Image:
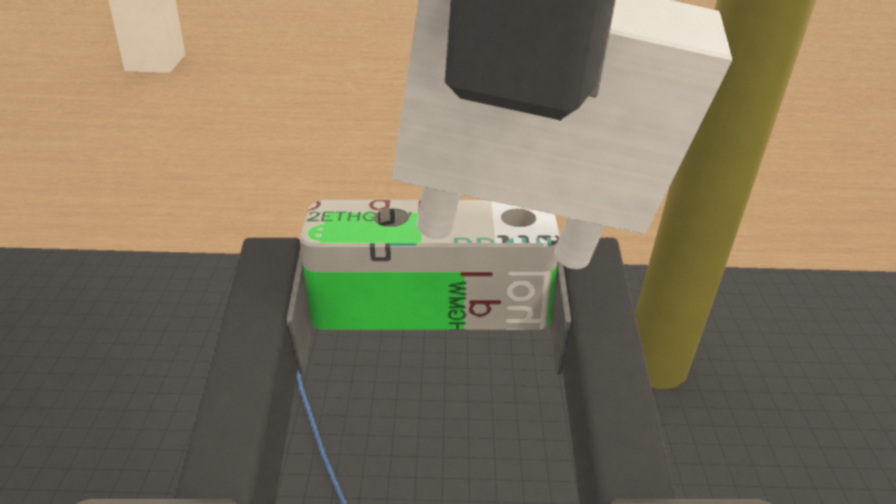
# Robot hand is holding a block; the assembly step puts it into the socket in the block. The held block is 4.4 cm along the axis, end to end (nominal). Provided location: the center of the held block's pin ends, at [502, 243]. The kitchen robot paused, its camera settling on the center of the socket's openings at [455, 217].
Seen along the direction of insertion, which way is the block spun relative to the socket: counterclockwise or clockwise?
It's spun clockwise.
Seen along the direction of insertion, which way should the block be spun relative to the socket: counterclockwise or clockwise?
It should be spun counterclockwise.
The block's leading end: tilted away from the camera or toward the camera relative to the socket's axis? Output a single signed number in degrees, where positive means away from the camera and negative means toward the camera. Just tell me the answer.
11
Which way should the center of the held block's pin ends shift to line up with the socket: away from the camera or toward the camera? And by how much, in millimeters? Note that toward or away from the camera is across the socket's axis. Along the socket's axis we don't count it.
away, 13.2 mm
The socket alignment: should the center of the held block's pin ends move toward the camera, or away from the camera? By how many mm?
away, 13.2 mm
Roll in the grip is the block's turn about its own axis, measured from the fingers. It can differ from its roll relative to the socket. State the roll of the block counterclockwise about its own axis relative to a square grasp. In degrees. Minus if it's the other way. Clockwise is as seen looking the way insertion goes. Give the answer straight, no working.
18
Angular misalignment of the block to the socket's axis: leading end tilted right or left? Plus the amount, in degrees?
left, 10 deg
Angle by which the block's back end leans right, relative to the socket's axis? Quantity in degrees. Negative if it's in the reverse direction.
10
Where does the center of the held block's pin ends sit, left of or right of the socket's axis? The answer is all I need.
right
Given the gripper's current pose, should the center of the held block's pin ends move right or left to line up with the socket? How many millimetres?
left, 8.5 mm
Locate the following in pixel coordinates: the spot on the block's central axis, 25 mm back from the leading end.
[539, 122]
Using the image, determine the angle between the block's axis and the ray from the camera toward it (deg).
47 deg
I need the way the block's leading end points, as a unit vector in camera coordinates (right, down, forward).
[-0.16, 0.69, 0.71]
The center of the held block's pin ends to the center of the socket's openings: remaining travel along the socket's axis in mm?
3.3 mm
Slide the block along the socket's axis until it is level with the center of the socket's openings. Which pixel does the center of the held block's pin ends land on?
[501, 259]
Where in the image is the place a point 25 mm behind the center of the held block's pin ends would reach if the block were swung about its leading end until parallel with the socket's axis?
[509, 103]
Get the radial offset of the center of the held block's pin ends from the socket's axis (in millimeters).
15.7 mm
